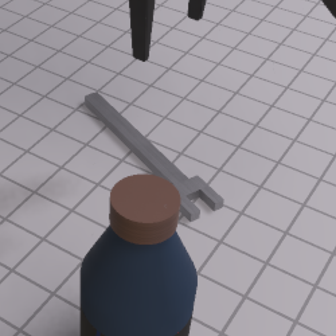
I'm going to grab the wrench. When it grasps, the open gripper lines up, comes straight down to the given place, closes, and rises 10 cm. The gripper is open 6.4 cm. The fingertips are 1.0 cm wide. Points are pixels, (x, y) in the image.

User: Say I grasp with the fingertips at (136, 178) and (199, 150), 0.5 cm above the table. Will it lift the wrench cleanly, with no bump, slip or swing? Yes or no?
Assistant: Yes
